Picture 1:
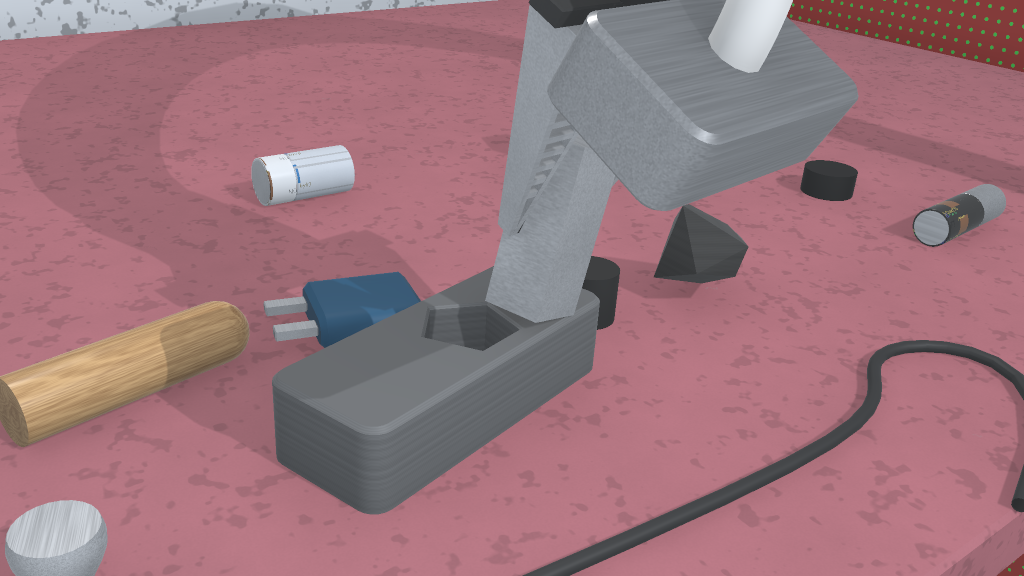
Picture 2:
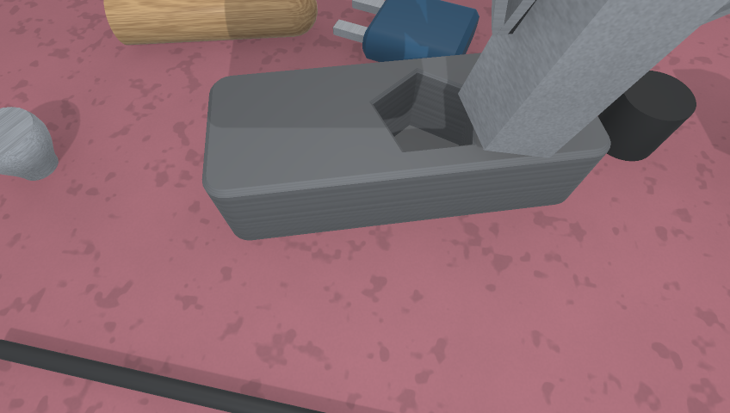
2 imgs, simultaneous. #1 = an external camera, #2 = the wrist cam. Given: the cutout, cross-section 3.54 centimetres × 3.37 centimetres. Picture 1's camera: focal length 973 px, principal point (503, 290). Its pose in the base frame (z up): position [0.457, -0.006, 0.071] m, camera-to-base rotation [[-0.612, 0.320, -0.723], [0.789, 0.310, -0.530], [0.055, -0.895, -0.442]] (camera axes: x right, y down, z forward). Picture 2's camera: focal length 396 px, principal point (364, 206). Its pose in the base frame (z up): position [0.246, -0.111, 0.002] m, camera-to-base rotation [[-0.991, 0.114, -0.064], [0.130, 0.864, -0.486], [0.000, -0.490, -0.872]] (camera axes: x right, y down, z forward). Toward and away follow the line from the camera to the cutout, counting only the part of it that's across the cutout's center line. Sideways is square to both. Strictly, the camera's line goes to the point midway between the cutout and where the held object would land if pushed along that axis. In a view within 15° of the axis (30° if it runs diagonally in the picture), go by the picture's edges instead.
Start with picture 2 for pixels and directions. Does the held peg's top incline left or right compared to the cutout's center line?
Right
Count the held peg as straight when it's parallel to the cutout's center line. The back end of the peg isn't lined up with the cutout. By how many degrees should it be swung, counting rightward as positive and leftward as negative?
-11°
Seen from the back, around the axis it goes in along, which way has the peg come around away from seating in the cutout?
Clockwise
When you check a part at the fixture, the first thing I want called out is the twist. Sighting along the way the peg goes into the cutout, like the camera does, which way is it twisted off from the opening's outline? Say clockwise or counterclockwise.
clockwise
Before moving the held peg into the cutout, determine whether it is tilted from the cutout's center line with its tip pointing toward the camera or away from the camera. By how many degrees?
Away, 1°
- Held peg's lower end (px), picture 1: (527, 301)
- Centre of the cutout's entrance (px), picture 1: (468, 324)
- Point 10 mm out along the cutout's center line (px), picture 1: (469, 299)
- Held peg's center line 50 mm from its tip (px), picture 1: (561, 175)
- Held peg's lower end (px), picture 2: (510, 114)
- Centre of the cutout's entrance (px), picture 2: (428, 109)
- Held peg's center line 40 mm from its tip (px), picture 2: (600, 5)
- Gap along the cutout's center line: 3.2 mm
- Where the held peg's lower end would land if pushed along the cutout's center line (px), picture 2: (507, 121)
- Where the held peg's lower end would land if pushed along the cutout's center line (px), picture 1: (526, 309)
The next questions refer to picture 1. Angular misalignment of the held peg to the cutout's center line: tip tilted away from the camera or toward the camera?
Toward
